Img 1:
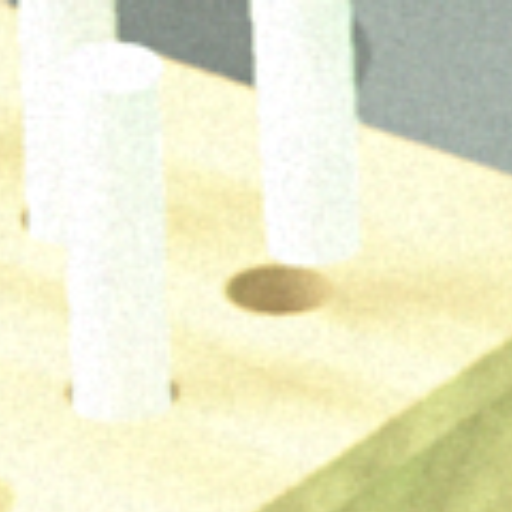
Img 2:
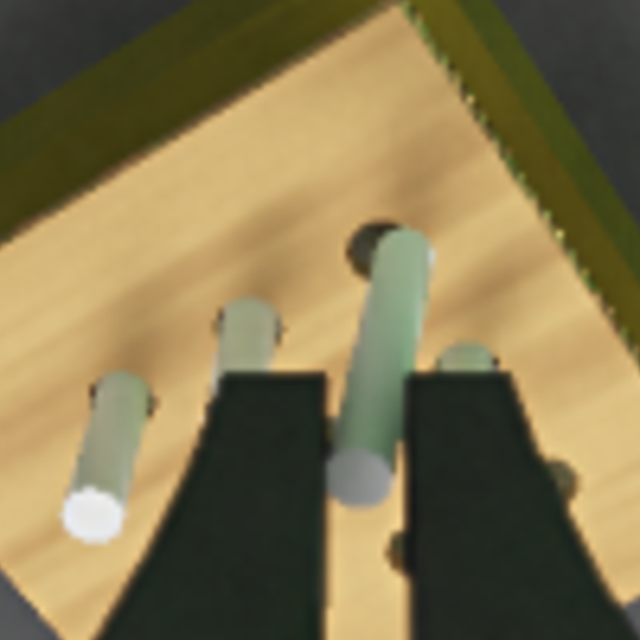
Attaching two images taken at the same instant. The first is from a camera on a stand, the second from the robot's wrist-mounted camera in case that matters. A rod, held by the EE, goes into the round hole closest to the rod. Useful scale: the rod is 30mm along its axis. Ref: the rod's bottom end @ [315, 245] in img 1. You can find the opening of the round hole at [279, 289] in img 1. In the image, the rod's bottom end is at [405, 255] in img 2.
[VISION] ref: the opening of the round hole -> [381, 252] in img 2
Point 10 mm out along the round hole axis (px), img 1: [274, 94]
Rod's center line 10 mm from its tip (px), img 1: [303, 41]
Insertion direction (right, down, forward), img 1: [-0.03, 0.82, 0.58]
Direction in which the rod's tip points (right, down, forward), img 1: [0.01, 0.85, 0.52]
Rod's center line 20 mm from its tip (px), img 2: [376, 393]
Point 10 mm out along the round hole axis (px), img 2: [378, 314]
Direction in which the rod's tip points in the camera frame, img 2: [0.11, -0.51, 0.85]
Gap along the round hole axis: 3.0 mm
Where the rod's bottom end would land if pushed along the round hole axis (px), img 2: [405, 237]
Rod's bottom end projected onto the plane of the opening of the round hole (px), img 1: [316, 302]
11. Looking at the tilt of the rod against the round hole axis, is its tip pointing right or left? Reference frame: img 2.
Right
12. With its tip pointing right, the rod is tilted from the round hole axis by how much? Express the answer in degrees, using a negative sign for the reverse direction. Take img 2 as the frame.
5
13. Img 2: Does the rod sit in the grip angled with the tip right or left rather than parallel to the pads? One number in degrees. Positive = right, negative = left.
6
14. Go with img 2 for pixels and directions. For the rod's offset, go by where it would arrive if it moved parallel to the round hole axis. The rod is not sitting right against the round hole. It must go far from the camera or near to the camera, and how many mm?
Far from the camera, by 1.2 mm.
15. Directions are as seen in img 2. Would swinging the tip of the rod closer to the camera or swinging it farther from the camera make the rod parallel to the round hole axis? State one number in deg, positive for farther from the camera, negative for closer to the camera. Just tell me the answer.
1
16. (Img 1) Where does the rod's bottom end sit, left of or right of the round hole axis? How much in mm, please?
1.7 mm right
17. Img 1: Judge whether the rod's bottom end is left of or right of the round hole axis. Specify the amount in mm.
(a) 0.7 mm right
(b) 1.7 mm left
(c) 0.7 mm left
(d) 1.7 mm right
d
